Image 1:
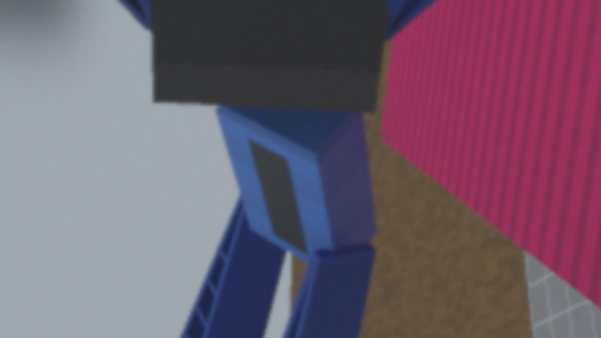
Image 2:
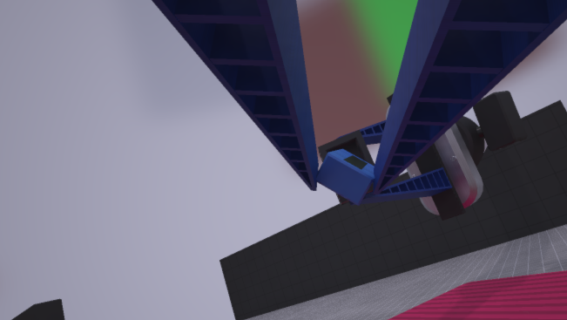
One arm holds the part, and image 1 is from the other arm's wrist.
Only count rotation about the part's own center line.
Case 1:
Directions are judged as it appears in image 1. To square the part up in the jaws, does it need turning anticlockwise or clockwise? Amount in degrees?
25° clockwise
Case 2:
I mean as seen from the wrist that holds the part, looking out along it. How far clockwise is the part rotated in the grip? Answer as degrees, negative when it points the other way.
25
